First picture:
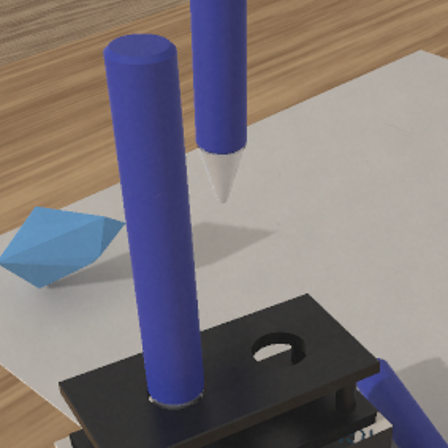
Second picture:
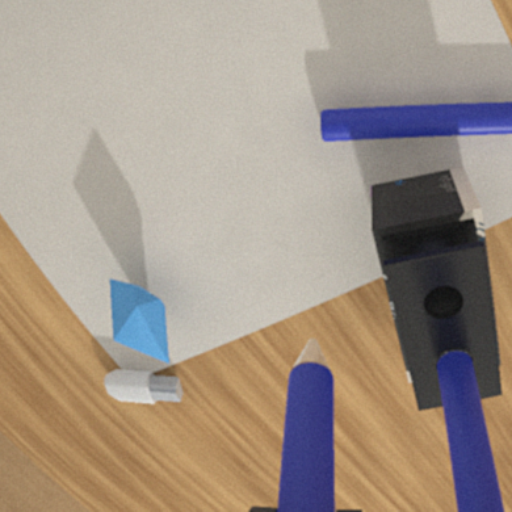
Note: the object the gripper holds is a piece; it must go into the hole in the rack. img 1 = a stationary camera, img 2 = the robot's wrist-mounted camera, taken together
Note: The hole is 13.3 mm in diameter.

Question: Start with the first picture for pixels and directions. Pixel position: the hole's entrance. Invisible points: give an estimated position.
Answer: (279, 349)
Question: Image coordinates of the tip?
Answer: (222, 200)
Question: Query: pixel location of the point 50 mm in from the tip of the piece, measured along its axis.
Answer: (218, 10)
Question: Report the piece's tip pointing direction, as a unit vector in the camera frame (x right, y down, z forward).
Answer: [-0.07, 0.76, 0.65]
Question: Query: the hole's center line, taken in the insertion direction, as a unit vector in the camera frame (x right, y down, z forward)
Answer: [-0.03, 0.79, 0.62]
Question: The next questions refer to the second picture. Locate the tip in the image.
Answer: (312, 341)
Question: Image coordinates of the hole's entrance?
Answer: (443, 302)
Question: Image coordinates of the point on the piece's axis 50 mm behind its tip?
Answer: (307, 469)
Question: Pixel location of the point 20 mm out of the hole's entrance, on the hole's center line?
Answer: (451, 340)
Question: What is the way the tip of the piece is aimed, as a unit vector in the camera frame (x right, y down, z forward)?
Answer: [-0.04, -0.39, 0.92]
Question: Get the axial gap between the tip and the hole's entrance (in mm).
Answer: 17.9 mm
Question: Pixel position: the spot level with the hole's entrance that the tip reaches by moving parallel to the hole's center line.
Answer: (317, 307)
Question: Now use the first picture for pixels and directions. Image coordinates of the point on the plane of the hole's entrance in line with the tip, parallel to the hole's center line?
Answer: (226, 258)
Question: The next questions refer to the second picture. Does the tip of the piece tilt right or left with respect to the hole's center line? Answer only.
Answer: Left
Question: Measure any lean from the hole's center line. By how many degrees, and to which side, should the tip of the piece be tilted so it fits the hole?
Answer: 3° to the right
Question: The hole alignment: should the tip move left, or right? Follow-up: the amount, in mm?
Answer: Right, 41.2 mm
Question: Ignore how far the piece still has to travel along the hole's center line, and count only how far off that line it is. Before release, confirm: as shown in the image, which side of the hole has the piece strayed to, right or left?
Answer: Left
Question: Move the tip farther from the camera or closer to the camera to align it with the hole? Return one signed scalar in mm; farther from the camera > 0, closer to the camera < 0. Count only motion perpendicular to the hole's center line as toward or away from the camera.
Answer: -0.1
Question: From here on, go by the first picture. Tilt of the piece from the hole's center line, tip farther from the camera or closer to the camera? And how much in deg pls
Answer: Farther, 3°
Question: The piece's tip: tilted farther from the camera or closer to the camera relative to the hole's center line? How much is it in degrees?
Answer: Farther, 3°
